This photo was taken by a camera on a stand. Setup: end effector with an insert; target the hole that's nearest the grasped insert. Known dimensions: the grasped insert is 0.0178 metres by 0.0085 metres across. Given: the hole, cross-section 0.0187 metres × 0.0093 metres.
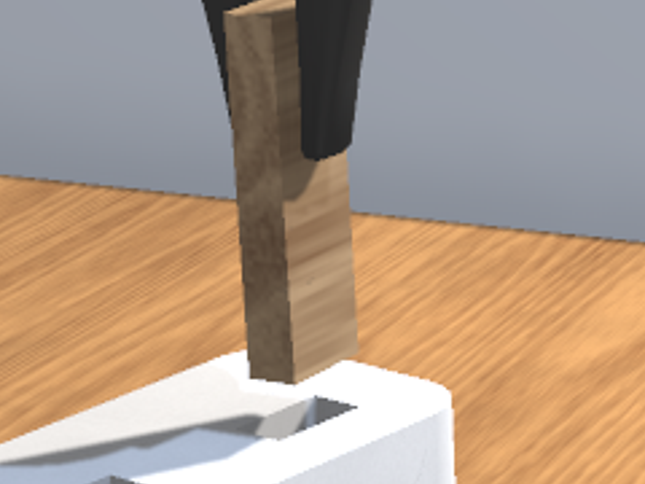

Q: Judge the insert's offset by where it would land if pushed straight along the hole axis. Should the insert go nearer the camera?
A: No
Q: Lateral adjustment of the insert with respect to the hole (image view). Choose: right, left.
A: Left
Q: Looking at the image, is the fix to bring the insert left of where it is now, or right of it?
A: The fix is to bring it left.
